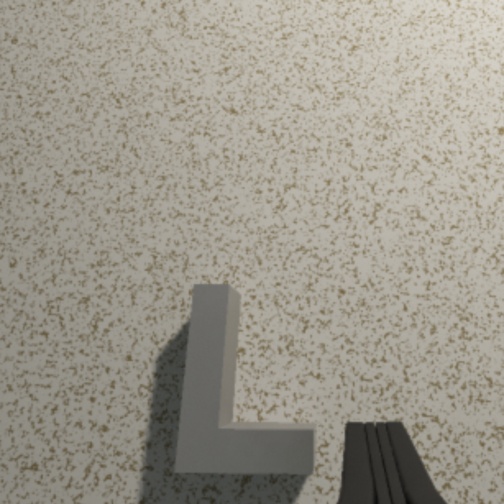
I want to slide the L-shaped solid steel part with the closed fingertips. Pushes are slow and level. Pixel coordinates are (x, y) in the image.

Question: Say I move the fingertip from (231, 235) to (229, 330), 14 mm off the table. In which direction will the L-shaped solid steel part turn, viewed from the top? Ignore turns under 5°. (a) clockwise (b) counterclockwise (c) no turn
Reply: c
